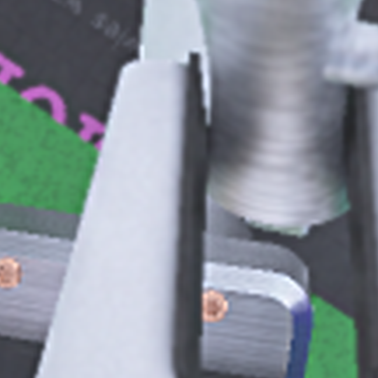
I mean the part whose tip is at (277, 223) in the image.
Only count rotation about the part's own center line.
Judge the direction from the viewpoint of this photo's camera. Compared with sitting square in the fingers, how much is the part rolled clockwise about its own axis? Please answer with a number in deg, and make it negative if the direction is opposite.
13.9
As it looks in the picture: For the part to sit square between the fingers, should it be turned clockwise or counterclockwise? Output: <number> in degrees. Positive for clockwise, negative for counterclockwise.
-13.9
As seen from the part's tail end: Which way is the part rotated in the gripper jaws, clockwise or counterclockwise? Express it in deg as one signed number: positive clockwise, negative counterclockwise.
13.9
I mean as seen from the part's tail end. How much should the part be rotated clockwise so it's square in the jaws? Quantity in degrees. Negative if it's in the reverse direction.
-13.9
